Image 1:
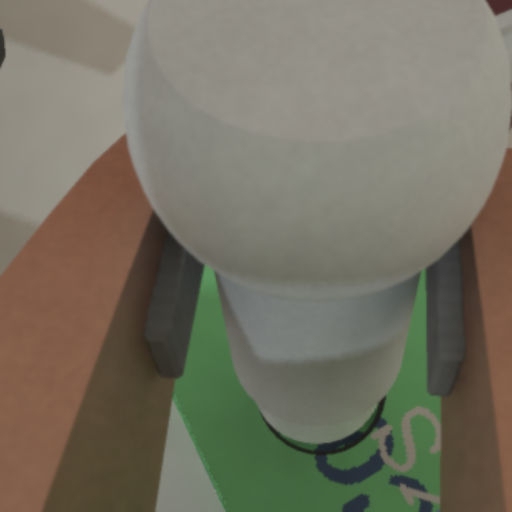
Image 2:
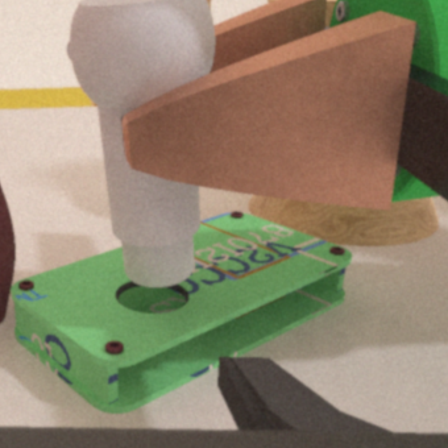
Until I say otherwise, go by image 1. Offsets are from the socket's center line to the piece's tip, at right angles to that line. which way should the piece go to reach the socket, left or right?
right
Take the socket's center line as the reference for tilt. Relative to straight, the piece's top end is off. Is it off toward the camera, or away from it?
away
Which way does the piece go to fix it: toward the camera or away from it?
Away from the camera, 1.9 mm.
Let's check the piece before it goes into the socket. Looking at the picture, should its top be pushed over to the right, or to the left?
Right
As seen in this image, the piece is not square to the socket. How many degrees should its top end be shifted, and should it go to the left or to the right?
6 degrees, to the right
